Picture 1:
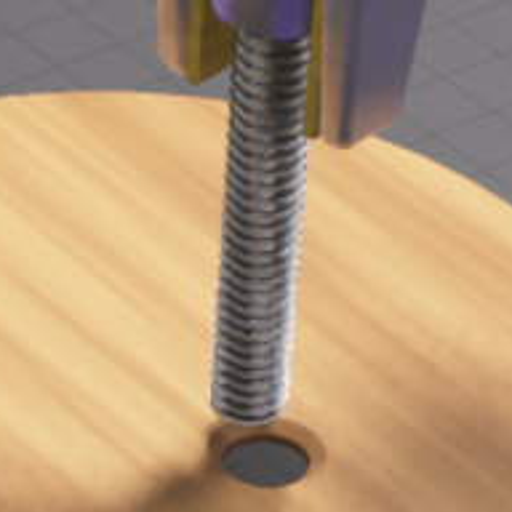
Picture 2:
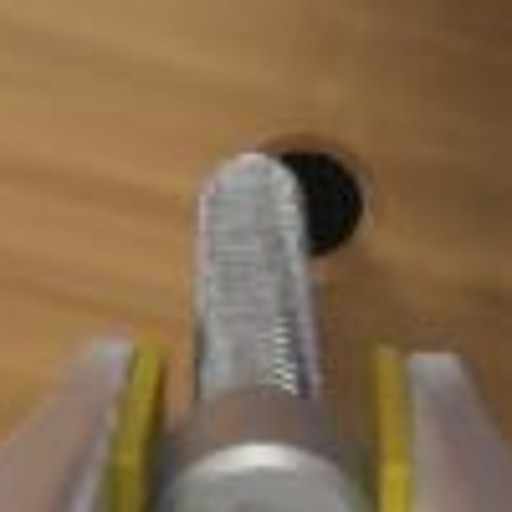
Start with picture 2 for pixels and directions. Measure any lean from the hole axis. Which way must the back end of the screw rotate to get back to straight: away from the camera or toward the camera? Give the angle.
Toward the camera, 3°
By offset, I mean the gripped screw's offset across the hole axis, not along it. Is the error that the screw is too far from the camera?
No
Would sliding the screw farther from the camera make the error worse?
No
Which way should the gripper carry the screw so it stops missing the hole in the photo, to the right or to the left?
It should carry it to the right.
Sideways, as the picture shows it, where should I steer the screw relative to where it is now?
Further right
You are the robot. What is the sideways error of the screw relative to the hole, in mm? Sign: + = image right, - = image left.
-4 mm
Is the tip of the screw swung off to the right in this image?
No.
